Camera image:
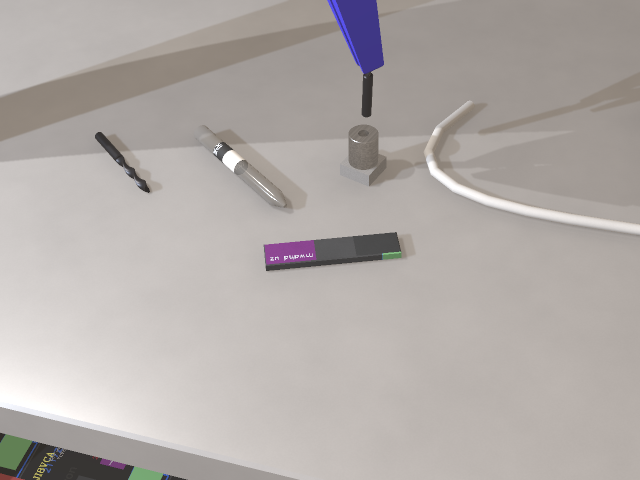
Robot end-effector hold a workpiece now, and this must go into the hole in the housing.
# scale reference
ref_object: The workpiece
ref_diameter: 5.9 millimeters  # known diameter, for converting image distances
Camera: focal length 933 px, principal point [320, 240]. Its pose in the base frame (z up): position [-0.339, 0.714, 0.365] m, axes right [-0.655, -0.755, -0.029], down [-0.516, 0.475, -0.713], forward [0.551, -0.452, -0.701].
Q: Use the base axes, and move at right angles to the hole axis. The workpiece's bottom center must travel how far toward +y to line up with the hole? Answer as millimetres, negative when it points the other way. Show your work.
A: Move to the right ≈ -1.7 mm, along [-0.68, -0.73, 0.00]
Move further from the camera ≈ -2.8 mm, along [0.73, -0.68, 0.00]
y: -1.7 × -0.73 + -2.8 × -0.68 = 3.1 mm
So: +3.1
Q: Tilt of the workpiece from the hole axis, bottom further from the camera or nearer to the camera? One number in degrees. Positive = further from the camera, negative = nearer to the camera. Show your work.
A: Bottom at [366, 114]
30 mm back along its center line: [368, 75]
If it were straight, that would be at [366, 72]
The difference has a component of 2.4 px nearer to the camera
At about 1.0 px/mm, that's 2.4 / 1.0 = 2.4 mm
Its top leans asin(2.4 / 30) = 5° that way, so its bottom points further from the camera
So: +5
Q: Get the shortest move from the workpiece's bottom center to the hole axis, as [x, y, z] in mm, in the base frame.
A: [-0.9, 3.1, 0.0]
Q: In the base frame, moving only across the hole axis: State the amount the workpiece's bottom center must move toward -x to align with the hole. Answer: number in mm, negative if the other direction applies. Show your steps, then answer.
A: Move to the right ≈ -1.7 mm, along [-0.68, -0.73, 0.00]
Move further from the camera ≈ -2.8 mm, along [0.73, -0.68, 0.00]
x: -1.7 × -0.68 + -2.8 × 0.73 = -0.9 mm
So: +0.9
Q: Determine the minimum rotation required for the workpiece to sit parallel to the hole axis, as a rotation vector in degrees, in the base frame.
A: [2, 4, 0]
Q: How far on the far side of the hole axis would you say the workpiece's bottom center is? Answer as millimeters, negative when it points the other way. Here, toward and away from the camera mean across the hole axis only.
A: +2.8
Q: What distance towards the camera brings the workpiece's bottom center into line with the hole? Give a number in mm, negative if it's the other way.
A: +2.8
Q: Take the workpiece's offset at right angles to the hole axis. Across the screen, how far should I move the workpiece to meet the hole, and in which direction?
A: 1.7 mm to the left
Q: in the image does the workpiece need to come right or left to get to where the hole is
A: left
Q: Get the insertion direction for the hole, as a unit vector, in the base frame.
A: [0.00, 0.00, -1.00]
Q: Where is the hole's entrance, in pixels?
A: [363, 133]
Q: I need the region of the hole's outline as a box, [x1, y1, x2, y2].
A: [358, 130, 368, 136]
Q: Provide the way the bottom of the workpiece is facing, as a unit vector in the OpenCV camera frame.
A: [0.01, 0.65, 0.76]
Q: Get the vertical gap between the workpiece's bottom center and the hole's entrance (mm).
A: 11.9 mm
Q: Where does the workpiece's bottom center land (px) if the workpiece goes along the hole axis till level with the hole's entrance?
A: [366, 130]
